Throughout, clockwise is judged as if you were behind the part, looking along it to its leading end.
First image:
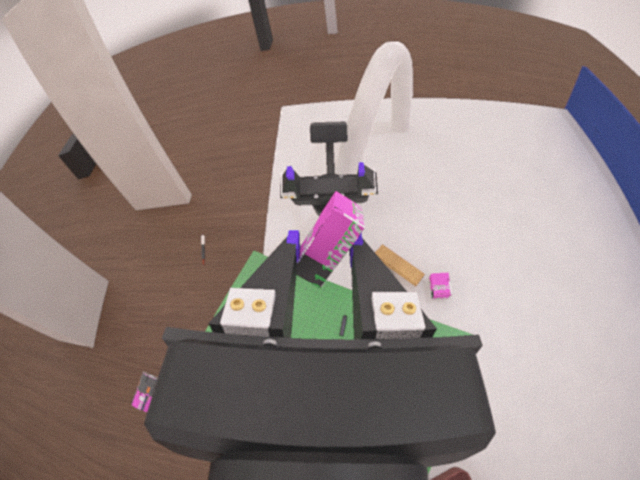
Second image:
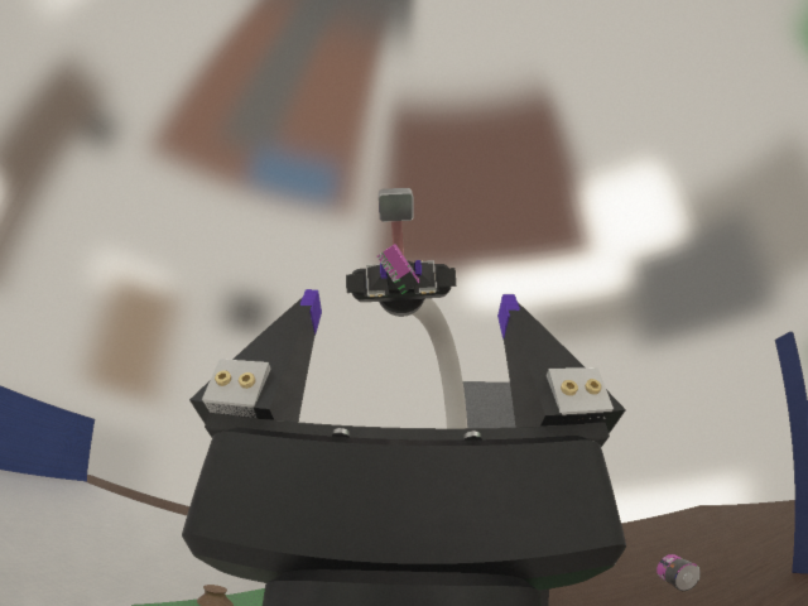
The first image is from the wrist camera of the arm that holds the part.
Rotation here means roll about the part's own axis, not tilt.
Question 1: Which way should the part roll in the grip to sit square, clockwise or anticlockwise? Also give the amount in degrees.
anticlockwise, 30°
